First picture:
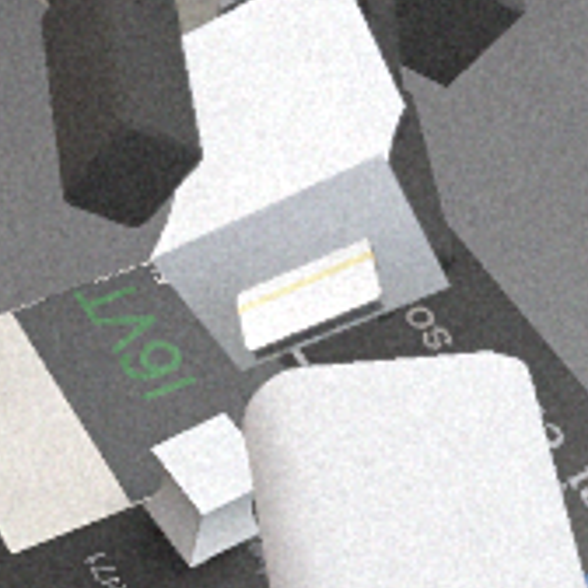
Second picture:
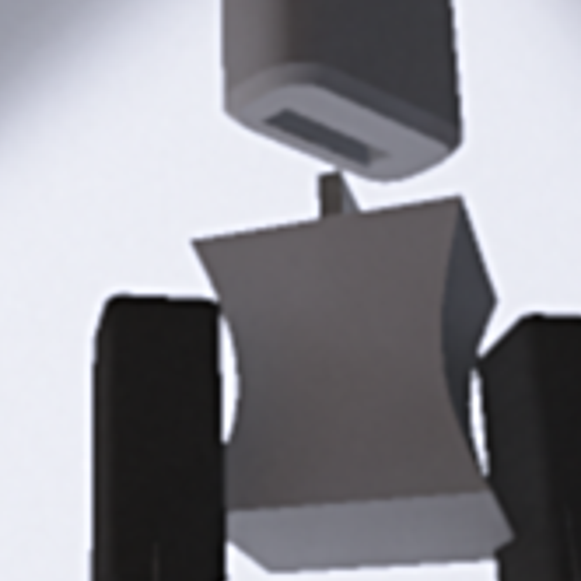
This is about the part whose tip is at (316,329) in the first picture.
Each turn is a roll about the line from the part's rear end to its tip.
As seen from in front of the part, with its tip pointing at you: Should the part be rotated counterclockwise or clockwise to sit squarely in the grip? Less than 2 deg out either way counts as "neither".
counterclockwise
